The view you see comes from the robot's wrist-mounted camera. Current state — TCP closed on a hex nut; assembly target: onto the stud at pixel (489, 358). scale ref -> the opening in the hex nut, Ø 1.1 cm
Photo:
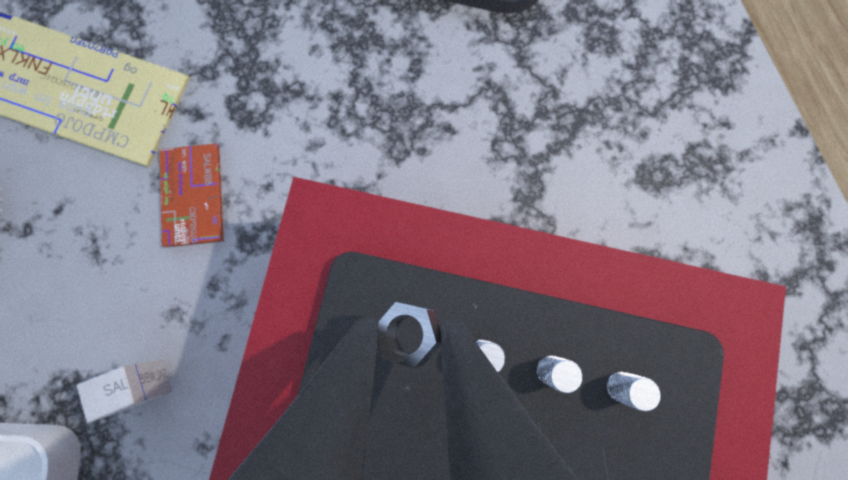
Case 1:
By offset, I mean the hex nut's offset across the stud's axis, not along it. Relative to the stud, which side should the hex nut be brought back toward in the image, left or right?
Right
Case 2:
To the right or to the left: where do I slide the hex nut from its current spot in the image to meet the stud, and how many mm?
To the right, 23.1 mm
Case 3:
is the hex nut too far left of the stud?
yes
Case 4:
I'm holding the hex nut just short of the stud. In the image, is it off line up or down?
up
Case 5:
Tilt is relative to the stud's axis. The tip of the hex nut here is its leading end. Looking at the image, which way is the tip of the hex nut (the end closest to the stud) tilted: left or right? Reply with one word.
right
